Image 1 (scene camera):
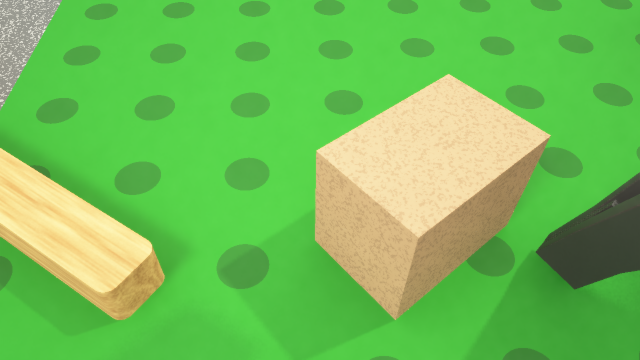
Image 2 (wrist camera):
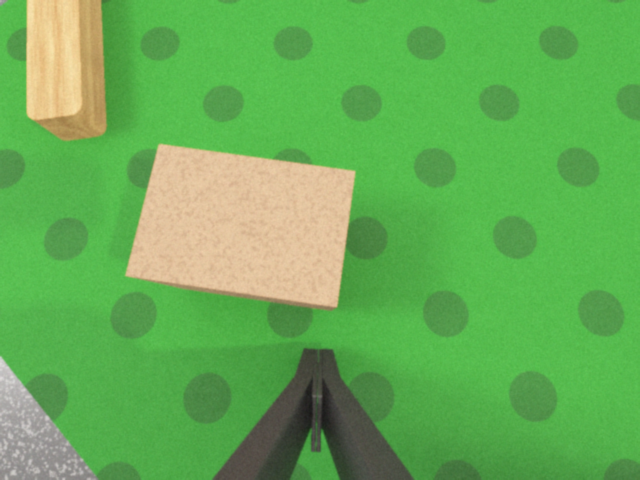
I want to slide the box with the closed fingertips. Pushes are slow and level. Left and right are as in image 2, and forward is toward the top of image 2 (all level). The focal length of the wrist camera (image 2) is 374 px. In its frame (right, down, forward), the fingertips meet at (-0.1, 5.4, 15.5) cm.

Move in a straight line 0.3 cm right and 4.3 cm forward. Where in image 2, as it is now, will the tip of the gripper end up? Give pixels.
(324, 266)

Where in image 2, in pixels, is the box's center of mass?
(256, 238)

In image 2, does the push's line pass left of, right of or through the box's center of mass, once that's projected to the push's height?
Right of it

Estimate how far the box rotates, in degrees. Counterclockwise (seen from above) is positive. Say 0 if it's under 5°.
31
